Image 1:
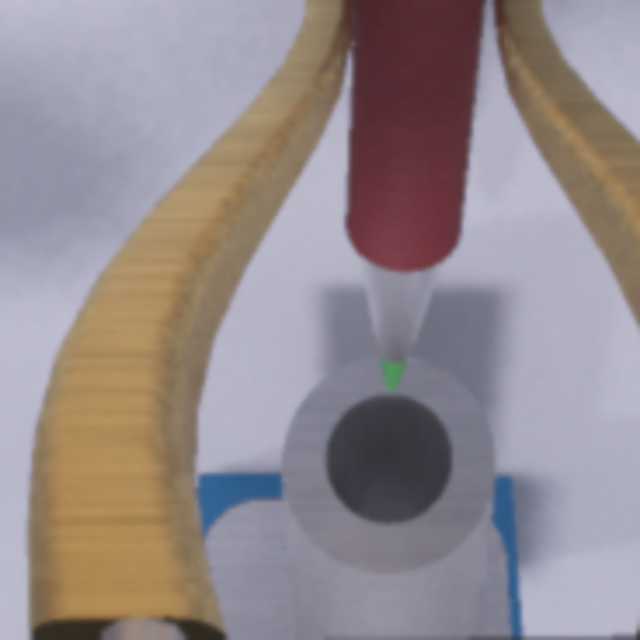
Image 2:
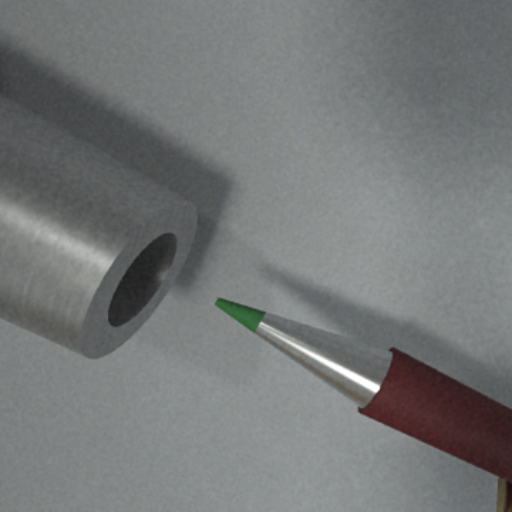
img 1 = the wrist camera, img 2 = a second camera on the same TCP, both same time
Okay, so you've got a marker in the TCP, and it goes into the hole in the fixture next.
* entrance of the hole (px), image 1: (389, 456)
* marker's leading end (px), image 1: (391, 386)
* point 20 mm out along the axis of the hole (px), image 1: (389, 385)
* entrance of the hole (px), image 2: (144, 279)
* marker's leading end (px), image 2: (216, 301)
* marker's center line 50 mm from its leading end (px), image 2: (431, 406)
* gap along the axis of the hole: 11.3 mm
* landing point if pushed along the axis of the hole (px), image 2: (158, 270)
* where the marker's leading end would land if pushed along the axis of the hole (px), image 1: (391, 425)

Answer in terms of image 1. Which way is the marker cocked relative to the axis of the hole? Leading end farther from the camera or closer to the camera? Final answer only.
closer

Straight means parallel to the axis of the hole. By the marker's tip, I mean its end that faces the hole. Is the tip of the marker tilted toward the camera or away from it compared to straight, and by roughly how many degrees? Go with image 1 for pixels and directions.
Toward the camera, 6°

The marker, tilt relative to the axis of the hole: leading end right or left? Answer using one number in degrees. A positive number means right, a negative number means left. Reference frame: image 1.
-2

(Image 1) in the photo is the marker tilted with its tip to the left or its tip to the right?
left

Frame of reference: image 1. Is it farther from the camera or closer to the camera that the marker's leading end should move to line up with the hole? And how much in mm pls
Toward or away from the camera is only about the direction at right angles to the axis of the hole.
closer, 5.0 mm

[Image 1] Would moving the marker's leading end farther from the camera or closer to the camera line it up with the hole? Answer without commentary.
closer
